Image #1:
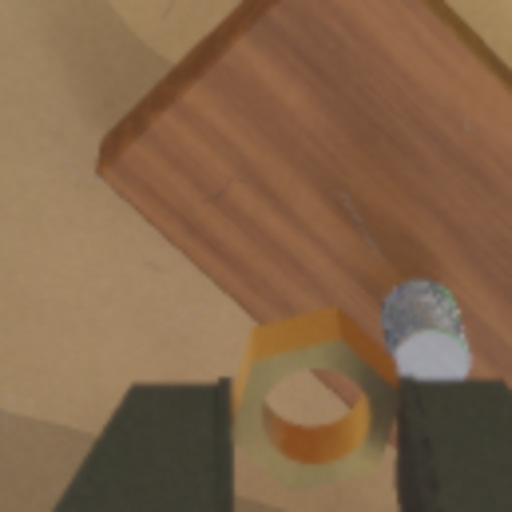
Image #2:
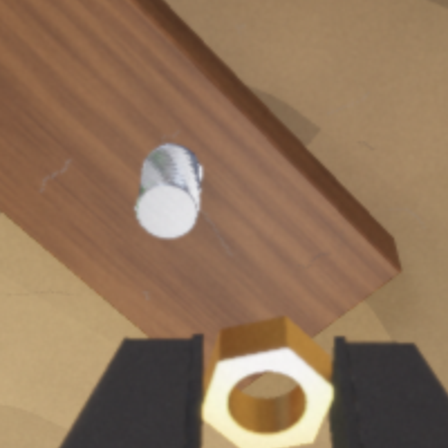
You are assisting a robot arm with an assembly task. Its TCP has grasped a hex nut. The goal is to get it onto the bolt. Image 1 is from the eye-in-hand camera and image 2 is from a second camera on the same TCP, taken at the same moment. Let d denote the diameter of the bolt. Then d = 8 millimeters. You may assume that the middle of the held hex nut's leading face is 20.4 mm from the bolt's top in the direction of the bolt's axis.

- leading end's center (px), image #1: [312, 380]
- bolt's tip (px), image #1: [429, 365]
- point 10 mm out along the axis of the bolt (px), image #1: [439, 413]
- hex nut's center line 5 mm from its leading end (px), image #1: [315, 407]
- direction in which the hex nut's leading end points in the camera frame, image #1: [0.04, -0.49, 0.87]
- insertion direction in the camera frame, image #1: [0.04, -0.49, 0.87]
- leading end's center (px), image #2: [265, 366]
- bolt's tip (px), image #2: [167, 212]
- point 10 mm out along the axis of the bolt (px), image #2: [161, 251]
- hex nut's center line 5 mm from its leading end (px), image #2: [266, 393]
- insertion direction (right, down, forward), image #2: [0.00, -0.54, 0.84]
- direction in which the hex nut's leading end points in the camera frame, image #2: [0.00, -0.54, 0.84]
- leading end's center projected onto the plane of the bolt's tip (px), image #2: [262, 274]
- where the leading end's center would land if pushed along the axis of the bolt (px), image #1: [304, 283]
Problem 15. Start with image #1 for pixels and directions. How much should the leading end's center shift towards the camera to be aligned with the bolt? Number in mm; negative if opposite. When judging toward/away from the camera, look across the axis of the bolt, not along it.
-10.7
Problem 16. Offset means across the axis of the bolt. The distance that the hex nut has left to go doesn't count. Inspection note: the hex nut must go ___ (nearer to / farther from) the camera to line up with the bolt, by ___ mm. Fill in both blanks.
Farther from, 10.7 mm
